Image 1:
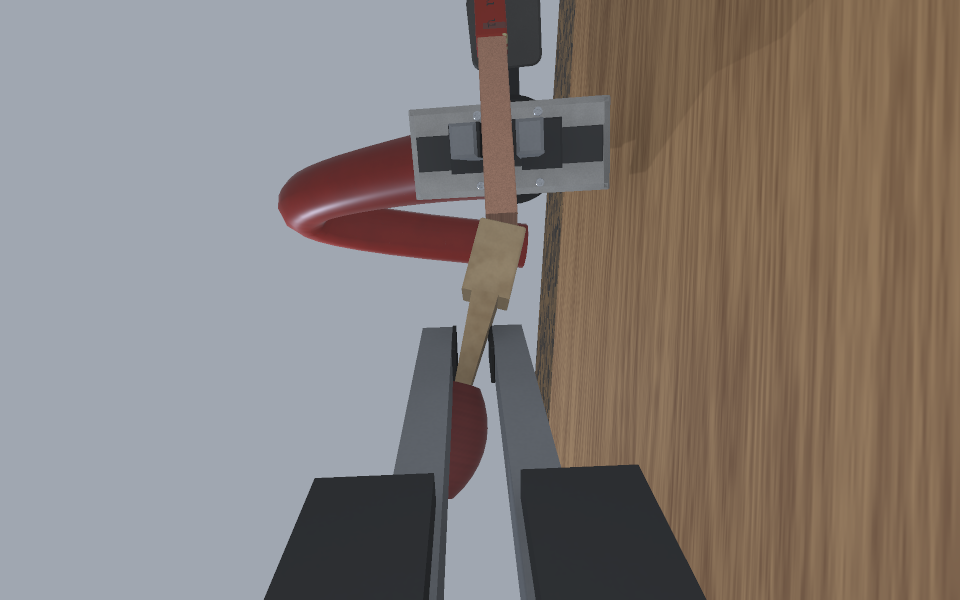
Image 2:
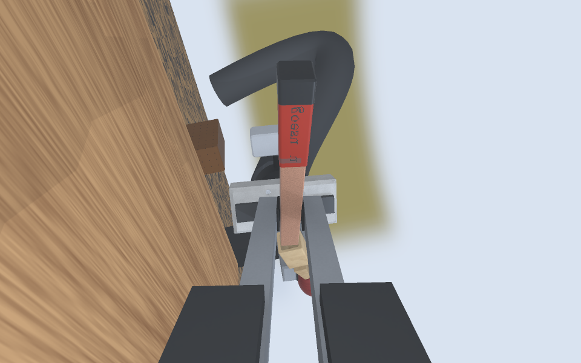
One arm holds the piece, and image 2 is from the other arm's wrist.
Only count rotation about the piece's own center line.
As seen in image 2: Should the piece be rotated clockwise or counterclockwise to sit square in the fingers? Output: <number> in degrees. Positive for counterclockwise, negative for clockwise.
1
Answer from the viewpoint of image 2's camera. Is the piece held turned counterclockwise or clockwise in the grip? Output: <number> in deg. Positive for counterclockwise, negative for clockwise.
-1
